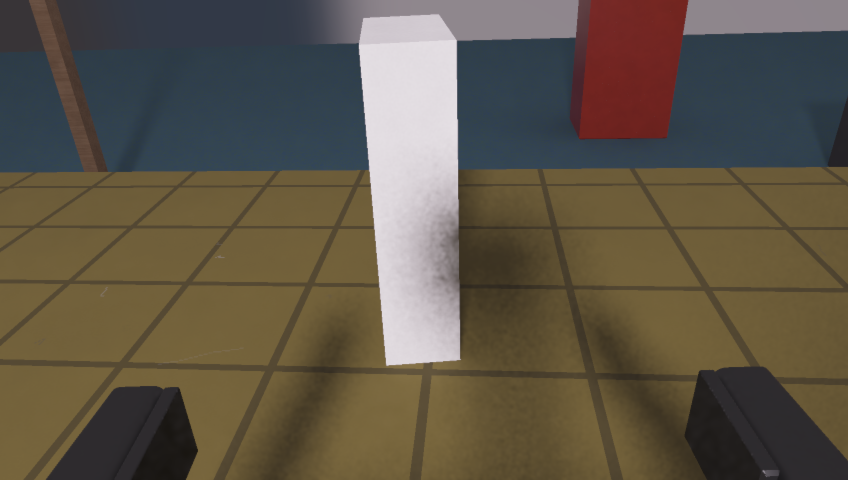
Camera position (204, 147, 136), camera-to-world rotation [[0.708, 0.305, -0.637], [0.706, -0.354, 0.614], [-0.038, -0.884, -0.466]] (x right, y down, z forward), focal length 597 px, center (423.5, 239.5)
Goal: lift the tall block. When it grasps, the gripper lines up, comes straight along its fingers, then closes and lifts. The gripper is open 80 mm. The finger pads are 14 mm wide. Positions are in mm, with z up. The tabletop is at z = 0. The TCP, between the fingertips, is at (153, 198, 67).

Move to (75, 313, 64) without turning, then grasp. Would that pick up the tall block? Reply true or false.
false

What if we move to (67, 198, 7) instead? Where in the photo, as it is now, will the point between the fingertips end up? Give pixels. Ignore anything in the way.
(235, 421)

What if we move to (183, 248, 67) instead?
(754, 342)

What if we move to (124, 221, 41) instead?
(422, 380)

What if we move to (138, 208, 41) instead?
(422, 441)

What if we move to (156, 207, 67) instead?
(490, 387)

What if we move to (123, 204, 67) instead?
(353, 319)

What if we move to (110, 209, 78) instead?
(326, 239)
